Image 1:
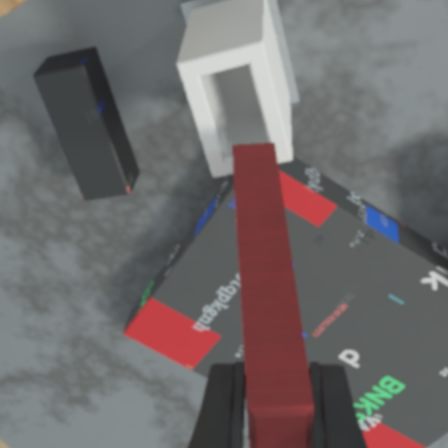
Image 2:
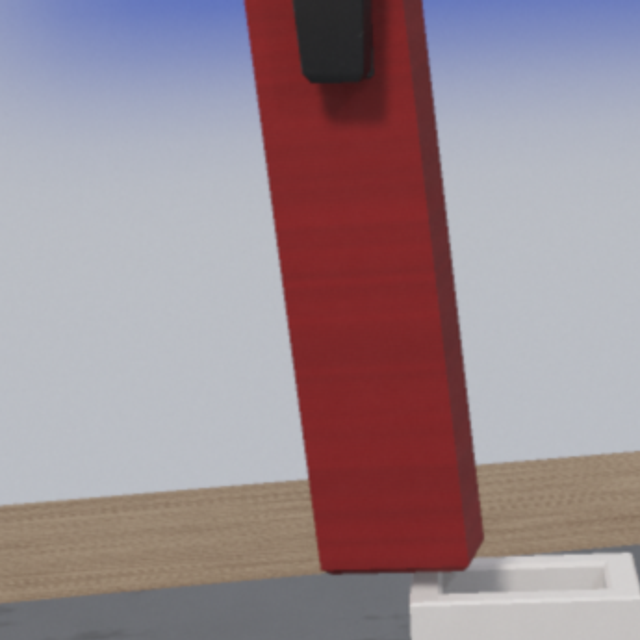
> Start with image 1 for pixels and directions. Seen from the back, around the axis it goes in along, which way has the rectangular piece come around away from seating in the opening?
Clockwise

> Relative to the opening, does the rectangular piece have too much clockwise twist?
Yes.

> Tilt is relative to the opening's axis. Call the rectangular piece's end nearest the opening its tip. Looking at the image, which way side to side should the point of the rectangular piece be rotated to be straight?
Right

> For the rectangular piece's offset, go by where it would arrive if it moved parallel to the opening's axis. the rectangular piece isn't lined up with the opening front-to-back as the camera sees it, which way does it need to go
forward, toward the camera

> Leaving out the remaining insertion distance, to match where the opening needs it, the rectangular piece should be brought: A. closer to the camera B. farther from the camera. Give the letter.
A

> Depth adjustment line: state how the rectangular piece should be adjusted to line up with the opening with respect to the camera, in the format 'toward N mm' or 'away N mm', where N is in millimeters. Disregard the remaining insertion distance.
toward 16 mm

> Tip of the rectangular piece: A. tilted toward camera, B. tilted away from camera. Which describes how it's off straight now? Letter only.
A

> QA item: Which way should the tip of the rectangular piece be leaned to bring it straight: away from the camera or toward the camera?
The tip should be leaned 3° away from the camera.

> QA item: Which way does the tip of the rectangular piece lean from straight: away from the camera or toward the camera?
The tip leans 3° toward the camera.

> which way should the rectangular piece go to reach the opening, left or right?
left

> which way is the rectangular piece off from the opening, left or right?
right
